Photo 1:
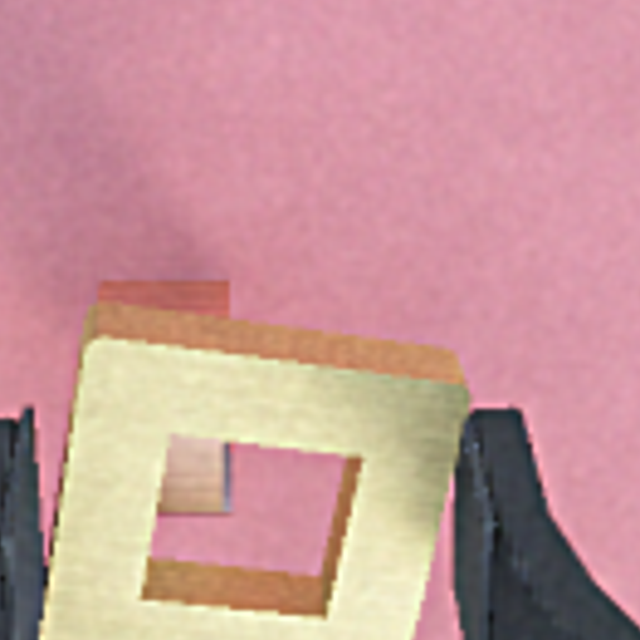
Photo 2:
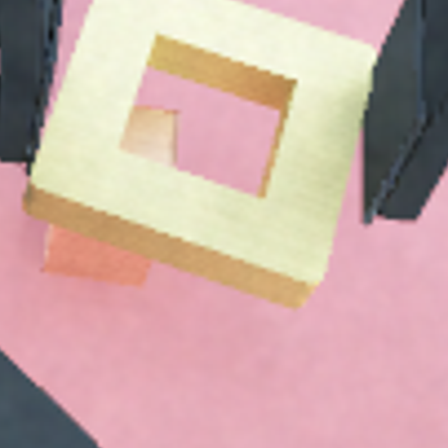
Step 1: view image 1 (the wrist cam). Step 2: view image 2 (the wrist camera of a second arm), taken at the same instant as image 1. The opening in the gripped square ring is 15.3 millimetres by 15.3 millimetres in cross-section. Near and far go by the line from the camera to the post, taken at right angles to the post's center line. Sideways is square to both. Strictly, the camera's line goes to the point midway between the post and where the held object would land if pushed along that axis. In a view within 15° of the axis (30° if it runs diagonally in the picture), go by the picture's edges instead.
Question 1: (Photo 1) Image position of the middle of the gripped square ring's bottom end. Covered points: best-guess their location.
(245, 487)

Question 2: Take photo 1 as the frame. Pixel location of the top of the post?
(160, 460)

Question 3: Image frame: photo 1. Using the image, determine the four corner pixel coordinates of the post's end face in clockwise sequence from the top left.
(95, 407), (220, 405), (223, 510), (102, 513)

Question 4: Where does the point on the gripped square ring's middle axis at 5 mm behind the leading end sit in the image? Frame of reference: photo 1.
(249, 519)

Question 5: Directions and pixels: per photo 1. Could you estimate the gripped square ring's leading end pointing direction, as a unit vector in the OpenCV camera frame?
[-0.14, -0.48, 0.87]

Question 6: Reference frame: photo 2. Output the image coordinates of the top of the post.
(123, 144)

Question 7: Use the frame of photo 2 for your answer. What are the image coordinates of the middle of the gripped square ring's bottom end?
(194, 144)

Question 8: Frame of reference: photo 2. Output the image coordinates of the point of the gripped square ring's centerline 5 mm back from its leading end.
(205, 121)

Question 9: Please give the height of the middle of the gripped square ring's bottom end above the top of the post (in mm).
3.4 mm

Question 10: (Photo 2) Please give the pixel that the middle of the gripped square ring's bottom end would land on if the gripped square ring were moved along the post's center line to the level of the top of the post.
(188, 160)

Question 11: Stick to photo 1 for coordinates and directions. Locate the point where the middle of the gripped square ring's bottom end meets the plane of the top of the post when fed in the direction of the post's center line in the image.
(245, 466)

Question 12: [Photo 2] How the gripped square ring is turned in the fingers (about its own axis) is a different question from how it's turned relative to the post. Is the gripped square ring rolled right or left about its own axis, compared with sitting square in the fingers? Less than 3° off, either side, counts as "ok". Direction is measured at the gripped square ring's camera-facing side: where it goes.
left

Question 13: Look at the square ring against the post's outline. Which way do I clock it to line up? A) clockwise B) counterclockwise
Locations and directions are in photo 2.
B

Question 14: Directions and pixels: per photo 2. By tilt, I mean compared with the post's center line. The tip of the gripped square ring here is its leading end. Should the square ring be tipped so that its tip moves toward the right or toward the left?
Its tip should move toward the right.

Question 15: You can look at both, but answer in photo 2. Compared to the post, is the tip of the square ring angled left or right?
Left.

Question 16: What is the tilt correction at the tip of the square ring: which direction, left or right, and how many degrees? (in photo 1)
Right, 3°

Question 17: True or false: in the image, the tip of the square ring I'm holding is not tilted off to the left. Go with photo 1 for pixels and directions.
False
